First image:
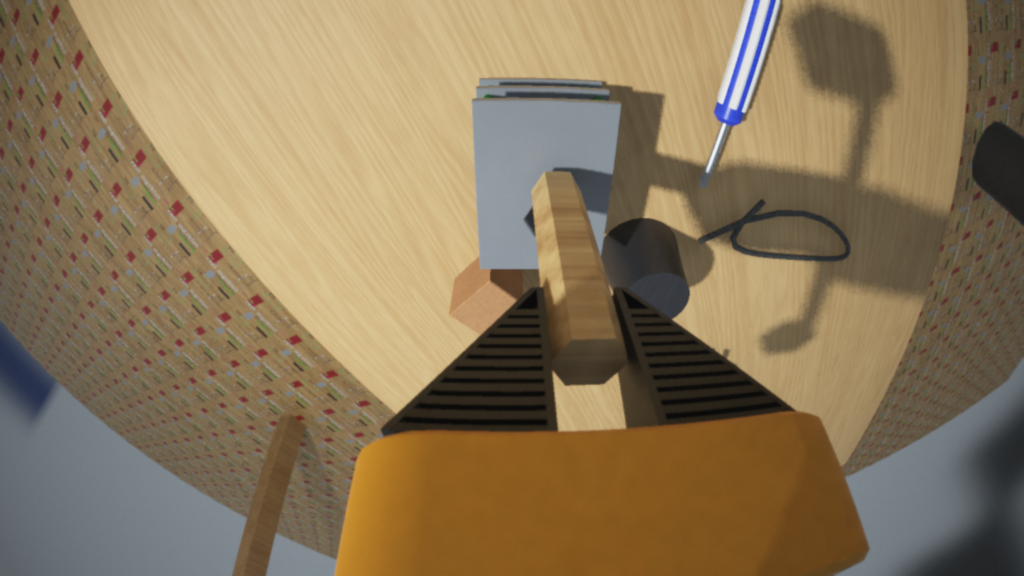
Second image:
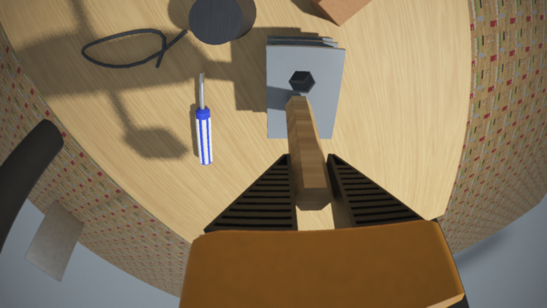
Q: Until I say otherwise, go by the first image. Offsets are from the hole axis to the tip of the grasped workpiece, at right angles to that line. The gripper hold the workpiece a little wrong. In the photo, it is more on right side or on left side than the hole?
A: Right side
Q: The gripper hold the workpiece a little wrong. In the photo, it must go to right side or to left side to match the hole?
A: Left side
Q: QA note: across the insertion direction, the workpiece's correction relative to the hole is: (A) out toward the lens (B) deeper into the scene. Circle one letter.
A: B
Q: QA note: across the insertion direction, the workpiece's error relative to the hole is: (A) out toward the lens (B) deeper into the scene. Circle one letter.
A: A
